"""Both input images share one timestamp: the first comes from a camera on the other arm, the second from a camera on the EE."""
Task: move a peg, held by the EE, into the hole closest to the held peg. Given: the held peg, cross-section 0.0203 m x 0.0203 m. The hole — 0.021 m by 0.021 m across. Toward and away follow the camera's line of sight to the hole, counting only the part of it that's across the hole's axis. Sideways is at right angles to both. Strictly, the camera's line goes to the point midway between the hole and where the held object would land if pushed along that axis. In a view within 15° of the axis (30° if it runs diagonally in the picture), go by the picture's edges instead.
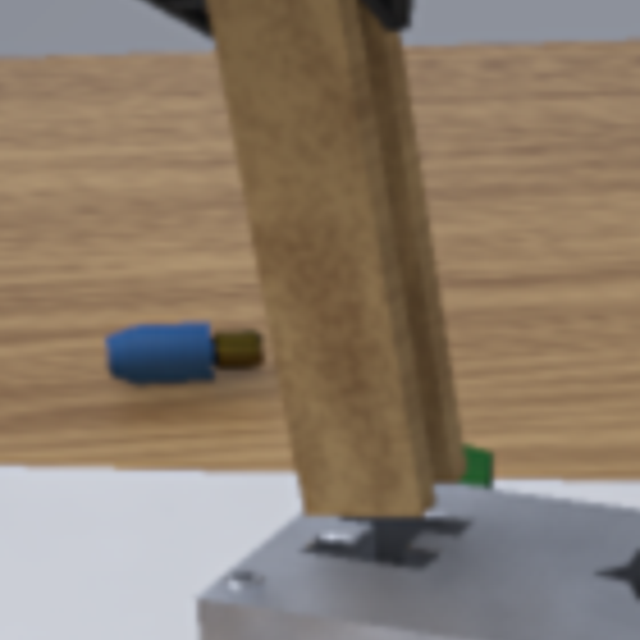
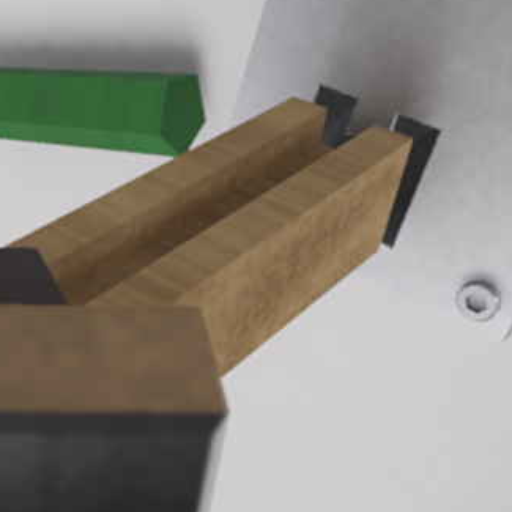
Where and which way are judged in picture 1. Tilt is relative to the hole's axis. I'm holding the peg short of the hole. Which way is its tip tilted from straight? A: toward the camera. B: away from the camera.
A
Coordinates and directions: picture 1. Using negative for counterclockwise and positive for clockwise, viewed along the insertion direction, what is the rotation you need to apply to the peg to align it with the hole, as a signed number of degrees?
+2.2°
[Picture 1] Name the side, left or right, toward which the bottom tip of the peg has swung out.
right
